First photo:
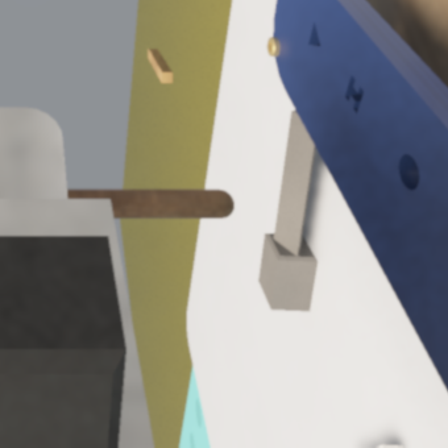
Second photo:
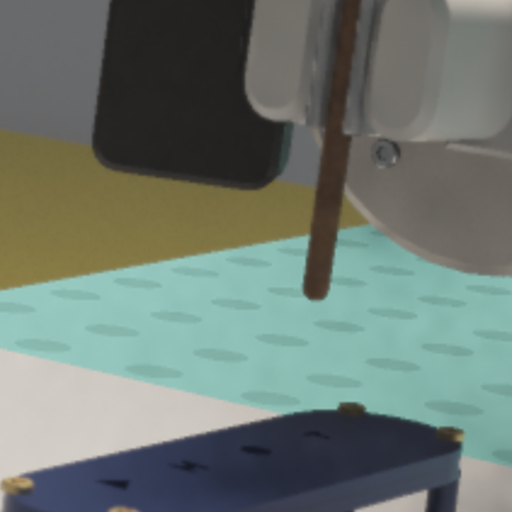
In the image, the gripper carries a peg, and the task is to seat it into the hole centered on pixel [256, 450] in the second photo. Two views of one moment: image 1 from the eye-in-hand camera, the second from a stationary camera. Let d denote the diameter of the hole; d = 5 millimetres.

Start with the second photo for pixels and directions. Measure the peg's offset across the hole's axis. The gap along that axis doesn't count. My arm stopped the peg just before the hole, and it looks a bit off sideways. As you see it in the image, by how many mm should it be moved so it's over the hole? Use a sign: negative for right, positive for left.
+6.1 mm

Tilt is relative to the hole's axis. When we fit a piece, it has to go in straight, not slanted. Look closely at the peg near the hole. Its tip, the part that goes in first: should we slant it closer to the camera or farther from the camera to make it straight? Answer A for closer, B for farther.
B

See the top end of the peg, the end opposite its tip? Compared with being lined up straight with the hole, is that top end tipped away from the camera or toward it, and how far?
Away from the camera, 2 degrees.

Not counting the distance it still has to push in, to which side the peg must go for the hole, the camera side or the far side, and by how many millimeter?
To the far side, 2.3 mm.

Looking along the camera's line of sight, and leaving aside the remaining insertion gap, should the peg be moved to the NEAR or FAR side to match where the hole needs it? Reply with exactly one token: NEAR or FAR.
FAR
